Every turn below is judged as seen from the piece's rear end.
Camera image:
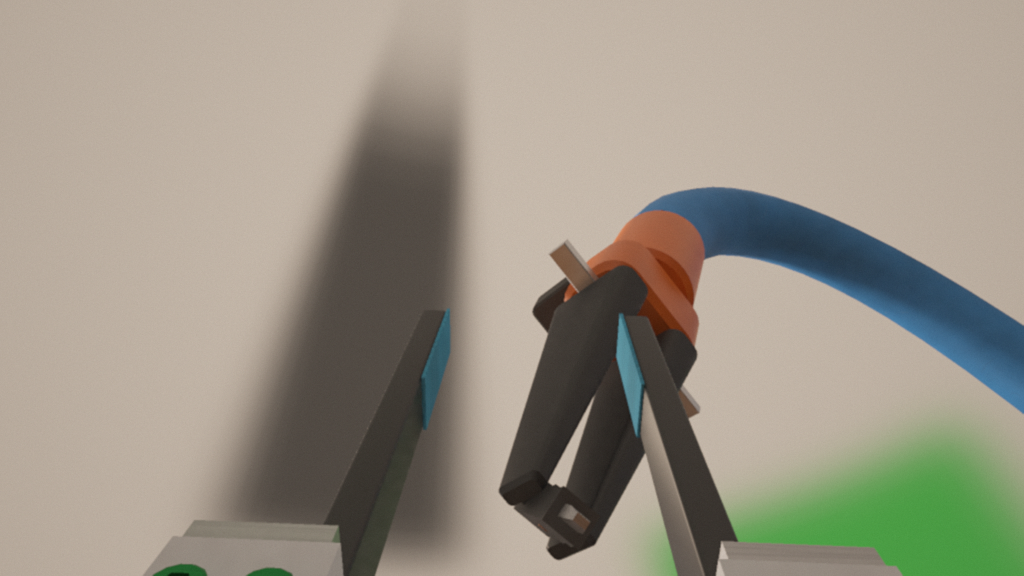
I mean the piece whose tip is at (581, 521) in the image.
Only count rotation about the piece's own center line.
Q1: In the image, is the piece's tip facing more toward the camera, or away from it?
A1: toward
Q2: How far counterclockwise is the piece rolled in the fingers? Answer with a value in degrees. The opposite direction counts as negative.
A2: -10
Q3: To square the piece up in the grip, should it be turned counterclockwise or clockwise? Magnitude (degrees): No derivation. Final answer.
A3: counterclockwise, 10°
